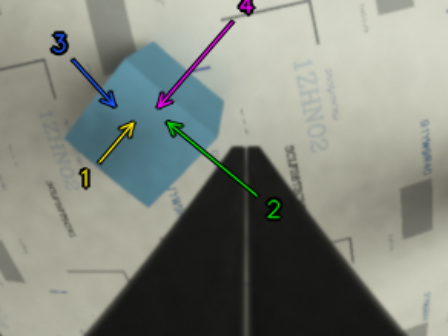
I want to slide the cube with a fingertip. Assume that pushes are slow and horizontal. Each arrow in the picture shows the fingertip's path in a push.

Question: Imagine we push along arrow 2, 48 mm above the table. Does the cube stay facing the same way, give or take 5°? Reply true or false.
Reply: false

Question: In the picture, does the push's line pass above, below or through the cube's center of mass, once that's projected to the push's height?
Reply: Above it

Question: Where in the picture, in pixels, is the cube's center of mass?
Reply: (149, 119)

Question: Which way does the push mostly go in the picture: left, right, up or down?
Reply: left

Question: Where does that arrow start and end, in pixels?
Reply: From (257, 195) to (168, 122)
